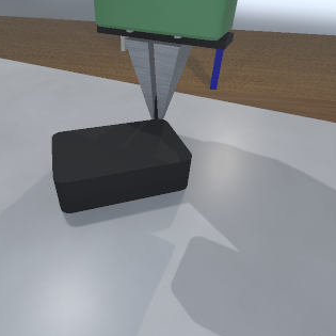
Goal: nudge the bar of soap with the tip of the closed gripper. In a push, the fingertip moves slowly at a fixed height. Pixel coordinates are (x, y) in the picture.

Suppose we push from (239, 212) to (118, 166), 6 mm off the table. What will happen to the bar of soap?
It slides, and turns counterclockwise by about 25° (seen from above).
